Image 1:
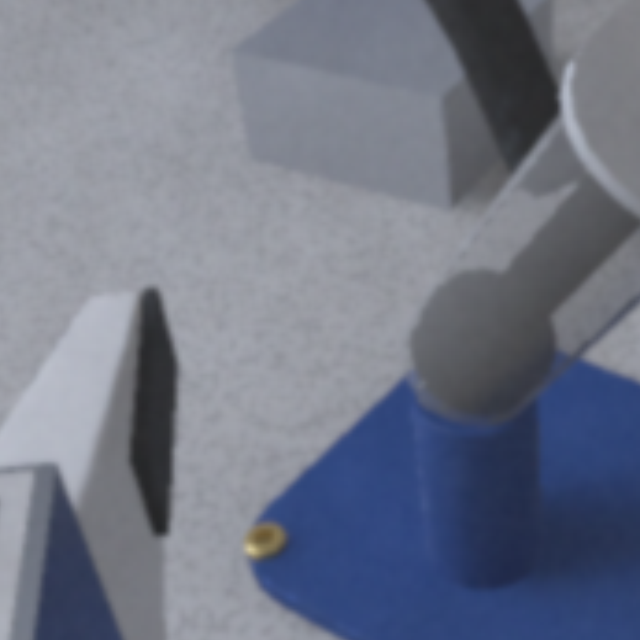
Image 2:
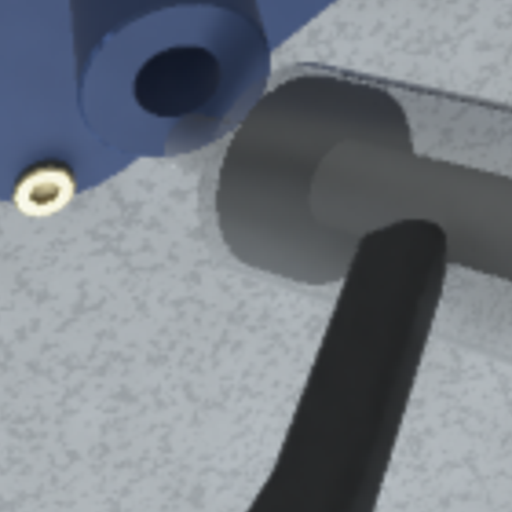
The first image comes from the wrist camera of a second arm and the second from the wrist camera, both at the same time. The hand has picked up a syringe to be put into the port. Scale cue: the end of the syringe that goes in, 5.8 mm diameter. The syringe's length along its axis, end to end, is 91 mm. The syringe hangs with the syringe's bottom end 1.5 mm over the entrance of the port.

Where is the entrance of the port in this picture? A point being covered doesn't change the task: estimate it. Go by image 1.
[474, 390]
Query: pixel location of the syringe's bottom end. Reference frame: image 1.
[434, 395]
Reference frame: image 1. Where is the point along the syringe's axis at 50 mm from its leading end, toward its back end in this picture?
[602, 212]
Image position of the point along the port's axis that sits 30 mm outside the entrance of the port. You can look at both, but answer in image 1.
[461, 196]
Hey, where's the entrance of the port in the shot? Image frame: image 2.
[177, 81]
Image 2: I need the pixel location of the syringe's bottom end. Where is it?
[186, 140]
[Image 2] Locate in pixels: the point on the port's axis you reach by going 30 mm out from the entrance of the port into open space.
[219, 309]
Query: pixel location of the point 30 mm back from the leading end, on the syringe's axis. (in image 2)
[424, 204]
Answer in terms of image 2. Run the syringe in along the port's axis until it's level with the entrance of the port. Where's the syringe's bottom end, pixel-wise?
[185, 131]
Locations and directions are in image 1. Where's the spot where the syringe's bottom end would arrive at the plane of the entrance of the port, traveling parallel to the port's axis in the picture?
[434, 403]
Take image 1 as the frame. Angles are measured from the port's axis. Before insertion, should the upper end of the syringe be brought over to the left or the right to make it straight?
left
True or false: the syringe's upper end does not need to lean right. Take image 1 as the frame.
true
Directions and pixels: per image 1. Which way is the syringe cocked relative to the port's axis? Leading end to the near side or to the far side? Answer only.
far side
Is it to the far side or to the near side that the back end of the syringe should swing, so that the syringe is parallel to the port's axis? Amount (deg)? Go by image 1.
far side, 27.8°
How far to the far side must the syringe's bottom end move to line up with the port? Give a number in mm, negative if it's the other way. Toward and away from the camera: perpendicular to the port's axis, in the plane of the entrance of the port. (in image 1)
2.0
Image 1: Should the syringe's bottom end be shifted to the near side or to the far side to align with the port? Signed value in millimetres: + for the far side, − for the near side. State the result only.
2.0
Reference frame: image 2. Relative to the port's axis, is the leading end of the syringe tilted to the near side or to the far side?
far side
